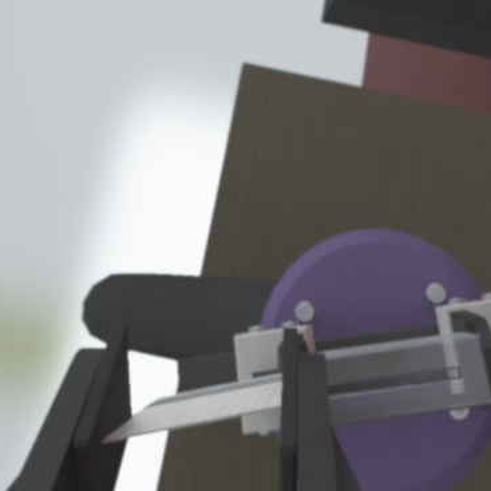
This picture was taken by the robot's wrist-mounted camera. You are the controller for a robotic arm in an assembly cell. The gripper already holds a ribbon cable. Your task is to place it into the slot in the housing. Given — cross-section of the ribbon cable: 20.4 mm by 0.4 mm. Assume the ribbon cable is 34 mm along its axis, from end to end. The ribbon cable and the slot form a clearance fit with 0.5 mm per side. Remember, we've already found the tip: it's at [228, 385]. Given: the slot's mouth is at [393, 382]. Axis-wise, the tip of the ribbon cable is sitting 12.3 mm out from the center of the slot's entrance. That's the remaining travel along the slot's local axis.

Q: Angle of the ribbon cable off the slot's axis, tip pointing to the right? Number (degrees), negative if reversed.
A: -2
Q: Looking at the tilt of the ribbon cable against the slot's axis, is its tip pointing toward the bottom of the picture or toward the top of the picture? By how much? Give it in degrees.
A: Up, 2°
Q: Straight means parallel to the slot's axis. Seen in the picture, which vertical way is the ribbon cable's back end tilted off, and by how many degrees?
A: Down, 2°
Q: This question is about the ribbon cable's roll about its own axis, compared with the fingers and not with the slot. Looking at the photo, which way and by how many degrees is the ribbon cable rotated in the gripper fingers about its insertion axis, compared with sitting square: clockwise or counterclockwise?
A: counterclockwise, 12°
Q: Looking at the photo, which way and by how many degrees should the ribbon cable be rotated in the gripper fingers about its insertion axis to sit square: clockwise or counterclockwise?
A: clockwise, 12°
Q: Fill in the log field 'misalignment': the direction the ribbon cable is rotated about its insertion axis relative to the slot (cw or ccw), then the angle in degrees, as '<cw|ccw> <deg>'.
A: ccw 3
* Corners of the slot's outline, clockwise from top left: [324, 386], [460, 367], [462, 378], [326, 397]
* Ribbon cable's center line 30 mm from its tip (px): [192, 419]
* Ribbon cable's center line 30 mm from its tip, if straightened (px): [183, 409]
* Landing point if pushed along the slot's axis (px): [240, 378]
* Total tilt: 3°
